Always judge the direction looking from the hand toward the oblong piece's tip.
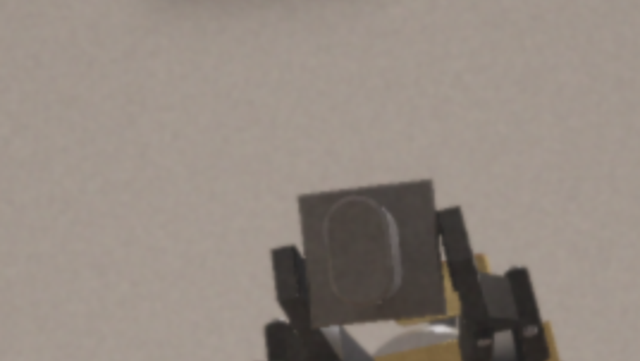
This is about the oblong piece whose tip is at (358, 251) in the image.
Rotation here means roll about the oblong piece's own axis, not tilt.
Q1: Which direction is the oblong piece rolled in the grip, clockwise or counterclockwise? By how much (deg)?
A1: Counterclockwise, 7 degrees
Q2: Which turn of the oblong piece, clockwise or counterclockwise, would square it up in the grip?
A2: Clockwise
